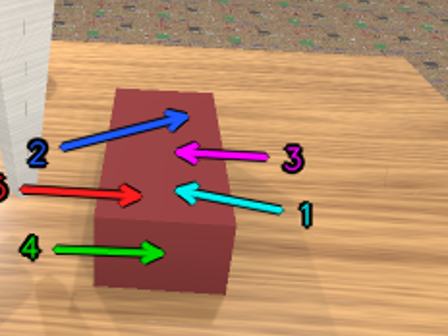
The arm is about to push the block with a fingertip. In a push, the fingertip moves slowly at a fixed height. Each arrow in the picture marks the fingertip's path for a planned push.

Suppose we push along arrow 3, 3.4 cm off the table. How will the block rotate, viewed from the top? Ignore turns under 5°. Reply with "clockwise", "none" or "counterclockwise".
none

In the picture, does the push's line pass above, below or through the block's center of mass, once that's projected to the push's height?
Through it

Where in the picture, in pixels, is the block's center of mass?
(162, 175)
